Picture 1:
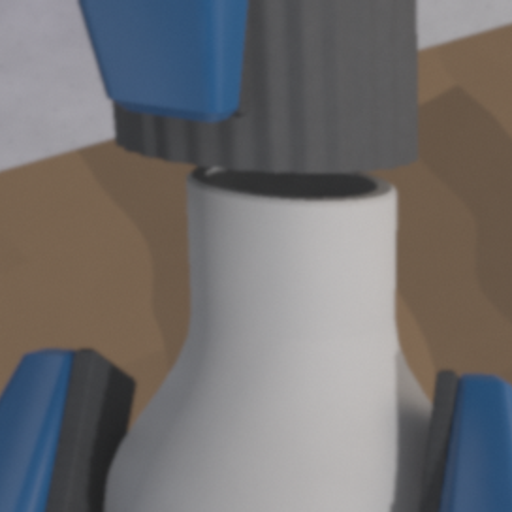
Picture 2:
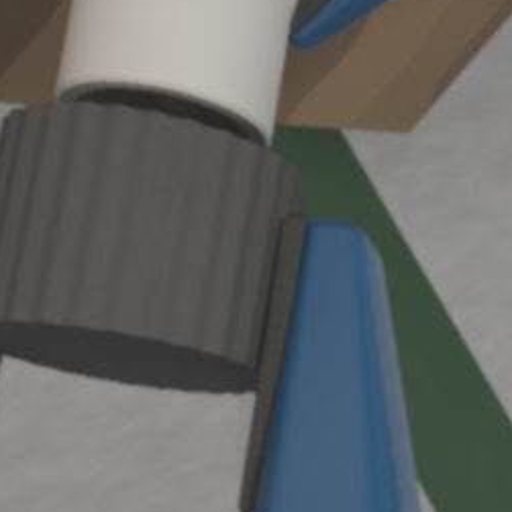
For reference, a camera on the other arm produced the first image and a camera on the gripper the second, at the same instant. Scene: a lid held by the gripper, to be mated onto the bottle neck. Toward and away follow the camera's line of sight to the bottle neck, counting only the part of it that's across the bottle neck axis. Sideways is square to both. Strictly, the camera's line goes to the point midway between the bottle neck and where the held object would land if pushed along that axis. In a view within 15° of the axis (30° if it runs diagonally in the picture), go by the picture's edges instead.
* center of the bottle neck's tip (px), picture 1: (293, 179)
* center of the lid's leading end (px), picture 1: (272, 148)
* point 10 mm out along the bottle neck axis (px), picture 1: (292, 53)
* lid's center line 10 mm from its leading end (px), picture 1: (266, 20)
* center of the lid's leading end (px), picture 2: (159, 158)
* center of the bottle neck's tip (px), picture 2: (164, 124)
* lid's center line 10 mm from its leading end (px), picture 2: (137, 279)
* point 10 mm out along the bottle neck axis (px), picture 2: (143, 244)
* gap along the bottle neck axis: 2 mm
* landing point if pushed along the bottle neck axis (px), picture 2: (164, 133)
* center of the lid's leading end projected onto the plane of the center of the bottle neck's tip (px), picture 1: (272, 175)

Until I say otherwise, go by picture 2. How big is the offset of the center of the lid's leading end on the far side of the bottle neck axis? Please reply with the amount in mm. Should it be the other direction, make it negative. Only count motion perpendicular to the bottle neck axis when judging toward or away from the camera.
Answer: 2

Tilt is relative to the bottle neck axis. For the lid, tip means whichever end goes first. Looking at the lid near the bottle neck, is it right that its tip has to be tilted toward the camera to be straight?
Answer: No

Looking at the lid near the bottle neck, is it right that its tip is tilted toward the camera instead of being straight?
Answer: Yes

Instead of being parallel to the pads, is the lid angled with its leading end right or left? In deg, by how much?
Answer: 1° right
